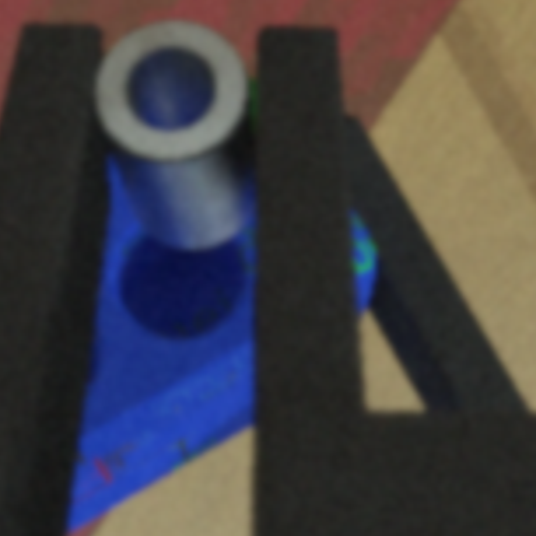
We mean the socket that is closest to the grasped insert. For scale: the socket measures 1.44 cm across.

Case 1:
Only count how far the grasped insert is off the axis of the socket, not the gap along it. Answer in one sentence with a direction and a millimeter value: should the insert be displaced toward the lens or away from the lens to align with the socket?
It should be displaced 2.4 mm toward the lens.
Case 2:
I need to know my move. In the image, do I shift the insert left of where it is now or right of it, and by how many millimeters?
Left of it, 2.9 mm
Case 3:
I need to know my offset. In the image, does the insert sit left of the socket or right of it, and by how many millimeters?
Right of it, 2.9 mm
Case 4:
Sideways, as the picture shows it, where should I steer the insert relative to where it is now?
Further left
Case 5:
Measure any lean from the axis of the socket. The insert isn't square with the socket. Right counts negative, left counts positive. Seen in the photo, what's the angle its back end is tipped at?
2°
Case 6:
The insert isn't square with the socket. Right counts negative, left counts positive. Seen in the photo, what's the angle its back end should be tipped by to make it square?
-2°
